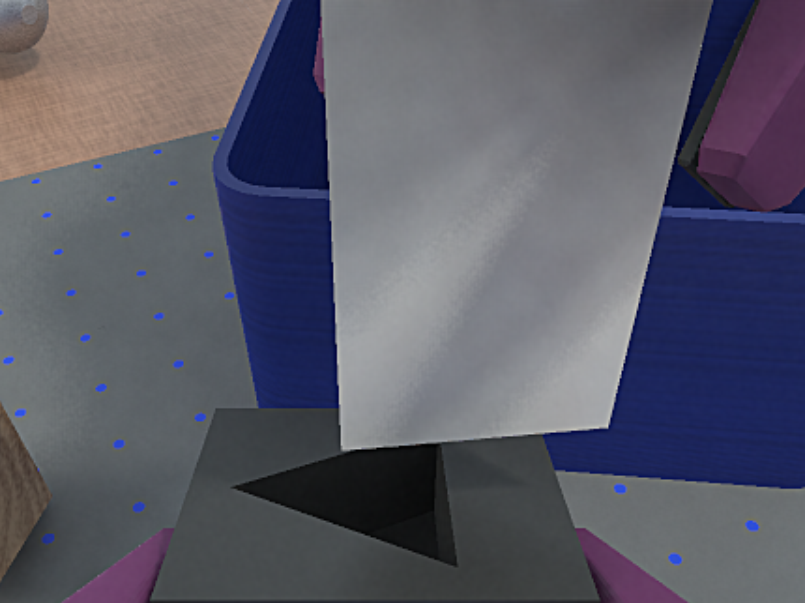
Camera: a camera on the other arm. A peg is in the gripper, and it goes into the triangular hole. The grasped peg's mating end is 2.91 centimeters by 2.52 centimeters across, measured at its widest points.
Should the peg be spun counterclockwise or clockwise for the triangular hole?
Clockwise
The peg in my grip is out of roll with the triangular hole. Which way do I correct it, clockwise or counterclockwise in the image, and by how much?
Clockwise, by 37°.
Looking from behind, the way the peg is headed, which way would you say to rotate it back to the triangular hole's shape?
Clockwise.
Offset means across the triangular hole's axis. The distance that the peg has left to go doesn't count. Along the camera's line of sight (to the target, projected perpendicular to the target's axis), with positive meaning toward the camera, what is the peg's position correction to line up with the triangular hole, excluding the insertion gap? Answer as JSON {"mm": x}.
{"mm": 1.7}
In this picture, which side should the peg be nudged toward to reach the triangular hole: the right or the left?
It should be nudged toward the left.
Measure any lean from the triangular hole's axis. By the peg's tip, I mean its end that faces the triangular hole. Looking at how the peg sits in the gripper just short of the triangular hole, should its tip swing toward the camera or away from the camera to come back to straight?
Its tip should swing 11° toward the camera.
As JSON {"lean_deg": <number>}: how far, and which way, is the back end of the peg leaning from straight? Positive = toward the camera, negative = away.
{"lean_deg": 11}
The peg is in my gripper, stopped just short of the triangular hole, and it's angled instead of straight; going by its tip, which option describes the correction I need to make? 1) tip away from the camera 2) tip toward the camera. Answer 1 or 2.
2
